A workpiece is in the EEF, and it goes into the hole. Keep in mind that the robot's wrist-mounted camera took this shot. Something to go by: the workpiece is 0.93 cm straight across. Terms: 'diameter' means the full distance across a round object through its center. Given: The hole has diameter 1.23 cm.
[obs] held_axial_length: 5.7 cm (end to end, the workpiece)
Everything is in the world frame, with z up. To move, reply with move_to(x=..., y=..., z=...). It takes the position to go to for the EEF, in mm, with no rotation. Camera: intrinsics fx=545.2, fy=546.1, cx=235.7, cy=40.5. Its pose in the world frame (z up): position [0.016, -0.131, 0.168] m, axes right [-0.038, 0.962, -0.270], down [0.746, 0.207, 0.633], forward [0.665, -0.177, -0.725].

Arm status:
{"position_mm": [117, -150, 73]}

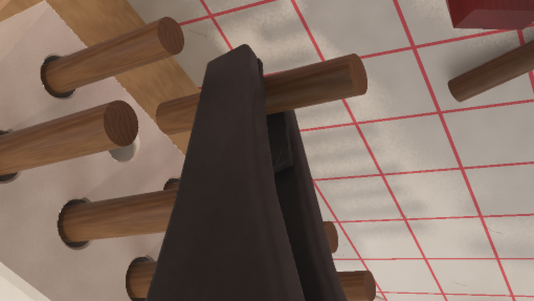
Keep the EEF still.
move_to(x=117, y=-150, z=73)

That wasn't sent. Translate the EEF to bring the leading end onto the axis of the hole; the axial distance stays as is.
move_to(x=120, y=-148, z=74)
